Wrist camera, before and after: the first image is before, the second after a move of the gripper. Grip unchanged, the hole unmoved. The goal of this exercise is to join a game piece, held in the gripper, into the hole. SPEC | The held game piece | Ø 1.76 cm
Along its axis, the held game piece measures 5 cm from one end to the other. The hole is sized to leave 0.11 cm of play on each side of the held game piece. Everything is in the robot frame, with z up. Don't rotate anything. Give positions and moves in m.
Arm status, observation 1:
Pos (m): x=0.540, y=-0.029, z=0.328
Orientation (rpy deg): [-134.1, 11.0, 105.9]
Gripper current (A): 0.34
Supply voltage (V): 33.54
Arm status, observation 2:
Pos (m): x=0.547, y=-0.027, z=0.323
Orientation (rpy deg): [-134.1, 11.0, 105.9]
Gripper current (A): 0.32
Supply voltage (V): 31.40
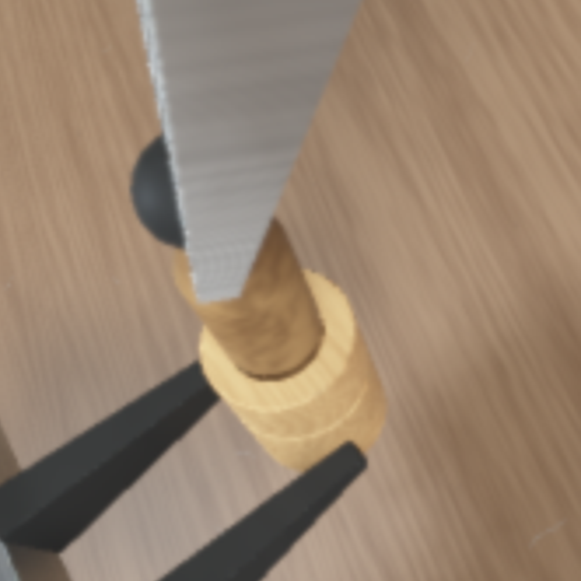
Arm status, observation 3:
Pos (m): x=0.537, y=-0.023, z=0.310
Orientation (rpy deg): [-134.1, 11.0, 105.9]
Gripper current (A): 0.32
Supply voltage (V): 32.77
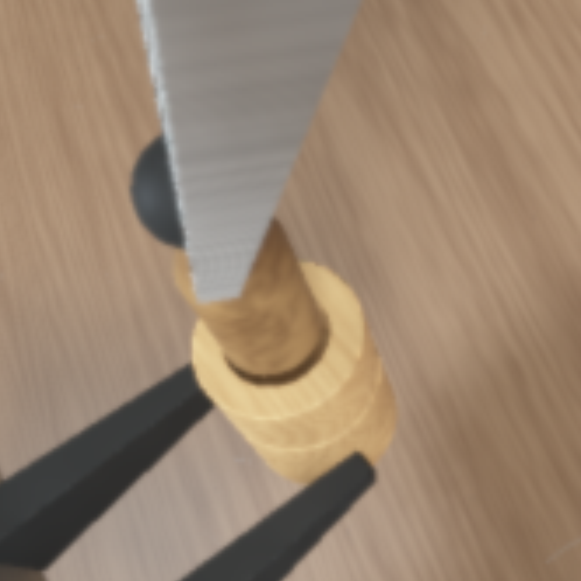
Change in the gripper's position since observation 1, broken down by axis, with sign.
x=-0.003, y=0.006, z=-0.018
